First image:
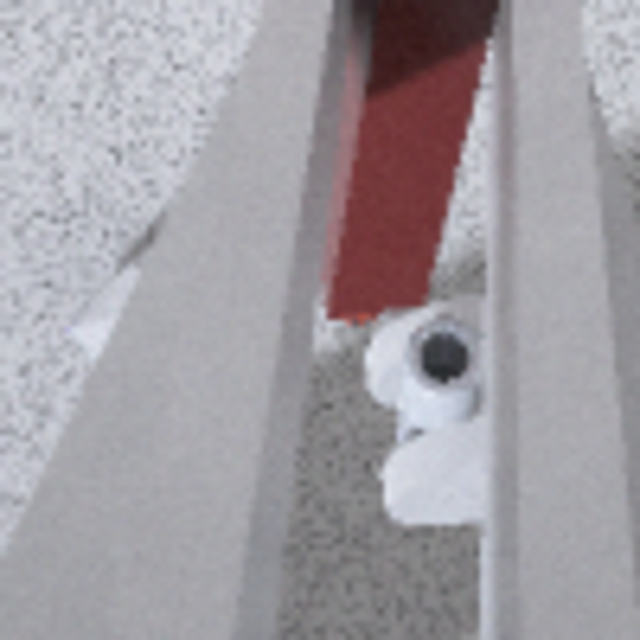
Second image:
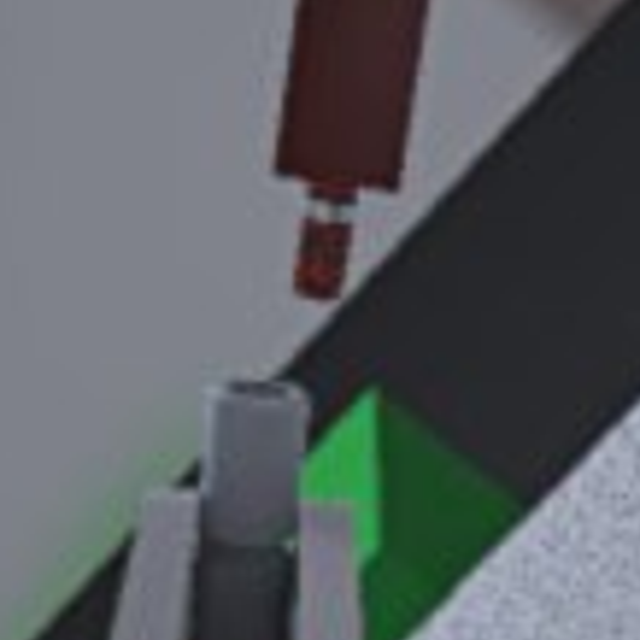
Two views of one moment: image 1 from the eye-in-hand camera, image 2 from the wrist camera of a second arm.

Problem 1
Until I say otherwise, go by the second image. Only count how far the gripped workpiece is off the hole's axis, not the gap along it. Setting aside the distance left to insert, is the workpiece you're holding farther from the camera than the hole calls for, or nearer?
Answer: Farther
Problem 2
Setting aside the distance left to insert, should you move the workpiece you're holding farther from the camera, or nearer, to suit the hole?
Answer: Nearer
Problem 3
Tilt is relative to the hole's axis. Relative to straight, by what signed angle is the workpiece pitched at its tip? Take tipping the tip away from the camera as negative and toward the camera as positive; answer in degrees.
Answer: -5°
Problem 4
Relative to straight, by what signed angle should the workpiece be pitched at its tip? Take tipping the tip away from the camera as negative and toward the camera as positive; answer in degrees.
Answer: +5°
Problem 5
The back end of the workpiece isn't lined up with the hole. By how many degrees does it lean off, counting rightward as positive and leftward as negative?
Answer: +3°
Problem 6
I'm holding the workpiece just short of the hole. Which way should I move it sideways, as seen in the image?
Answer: Left.
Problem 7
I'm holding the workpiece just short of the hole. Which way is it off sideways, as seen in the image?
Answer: Right.
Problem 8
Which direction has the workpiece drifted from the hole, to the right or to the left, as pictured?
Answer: It has drifted to the right.
